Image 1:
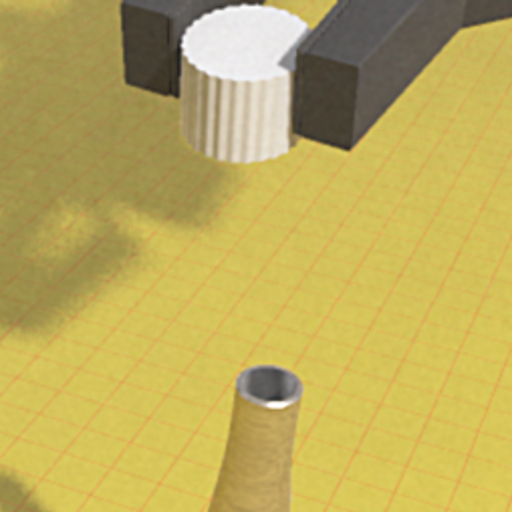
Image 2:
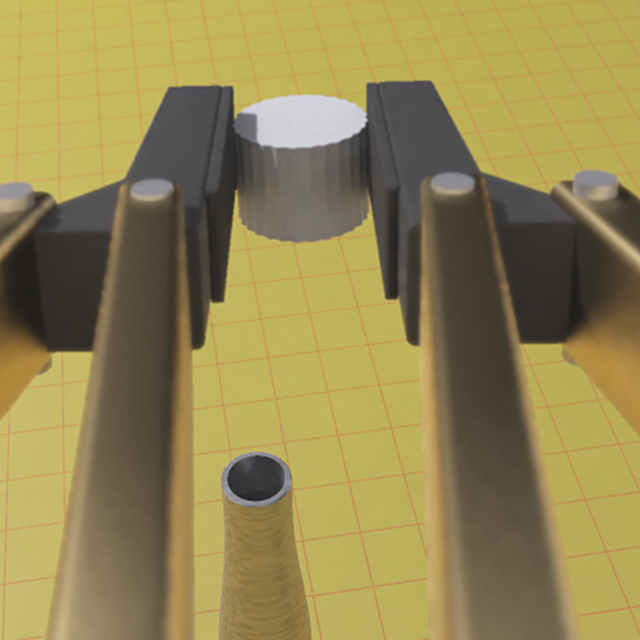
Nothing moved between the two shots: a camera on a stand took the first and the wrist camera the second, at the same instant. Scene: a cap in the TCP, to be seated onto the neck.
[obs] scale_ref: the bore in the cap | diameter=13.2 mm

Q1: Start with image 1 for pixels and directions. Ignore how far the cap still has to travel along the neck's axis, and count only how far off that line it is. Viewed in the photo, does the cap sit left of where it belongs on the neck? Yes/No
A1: Yes
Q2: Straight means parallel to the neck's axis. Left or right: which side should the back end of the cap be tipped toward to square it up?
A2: Right
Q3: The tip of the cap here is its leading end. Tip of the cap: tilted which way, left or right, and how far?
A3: 2° to the right
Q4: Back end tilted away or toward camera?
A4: toward
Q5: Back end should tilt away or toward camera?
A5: away
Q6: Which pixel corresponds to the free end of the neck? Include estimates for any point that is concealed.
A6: (269, 384)
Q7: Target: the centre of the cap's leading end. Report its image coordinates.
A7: (242, 123)
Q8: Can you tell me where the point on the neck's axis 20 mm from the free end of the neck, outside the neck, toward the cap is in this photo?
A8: (284, 290)
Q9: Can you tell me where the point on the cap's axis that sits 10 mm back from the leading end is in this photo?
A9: (246, 67)
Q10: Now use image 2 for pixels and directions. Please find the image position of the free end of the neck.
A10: (256, 477)
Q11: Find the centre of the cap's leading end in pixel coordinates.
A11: (304, 210)
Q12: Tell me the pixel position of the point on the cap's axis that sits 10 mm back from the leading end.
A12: (301, 147)
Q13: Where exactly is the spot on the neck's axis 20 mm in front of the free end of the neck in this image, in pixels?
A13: (251, 388)
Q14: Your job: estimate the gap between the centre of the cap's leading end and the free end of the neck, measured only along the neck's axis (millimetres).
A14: 50.2
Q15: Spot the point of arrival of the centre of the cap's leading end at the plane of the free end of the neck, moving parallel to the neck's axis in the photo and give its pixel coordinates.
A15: (309, 453)
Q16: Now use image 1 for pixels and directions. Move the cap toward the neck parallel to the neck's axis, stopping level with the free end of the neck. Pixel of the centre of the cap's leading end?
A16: (211, 381)
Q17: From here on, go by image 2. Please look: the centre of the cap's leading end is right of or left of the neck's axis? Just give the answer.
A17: Right
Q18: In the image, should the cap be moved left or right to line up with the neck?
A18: Left
